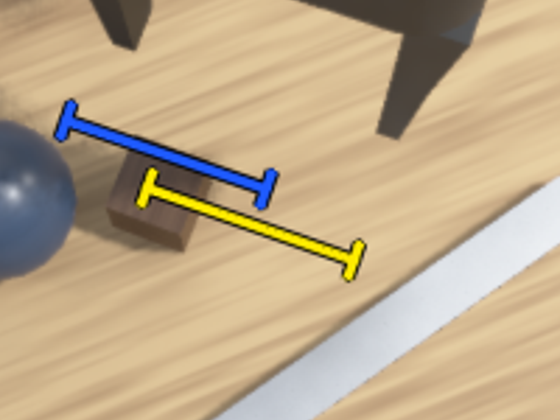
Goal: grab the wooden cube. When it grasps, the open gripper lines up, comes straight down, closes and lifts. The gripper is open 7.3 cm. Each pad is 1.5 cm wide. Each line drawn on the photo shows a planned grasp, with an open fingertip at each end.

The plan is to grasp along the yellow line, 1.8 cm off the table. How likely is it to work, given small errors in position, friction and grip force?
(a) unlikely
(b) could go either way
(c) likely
a
